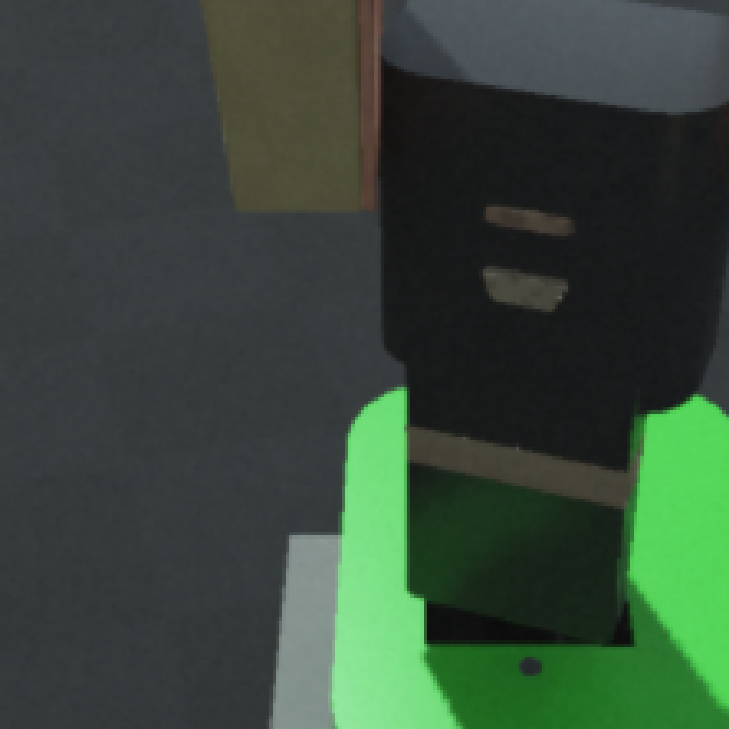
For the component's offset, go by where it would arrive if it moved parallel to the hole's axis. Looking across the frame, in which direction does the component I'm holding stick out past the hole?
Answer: To the right.

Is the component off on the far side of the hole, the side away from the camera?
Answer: No

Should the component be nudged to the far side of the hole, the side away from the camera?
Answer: Yes

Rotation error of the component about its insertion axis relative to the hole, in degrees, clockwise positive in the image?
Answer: +19
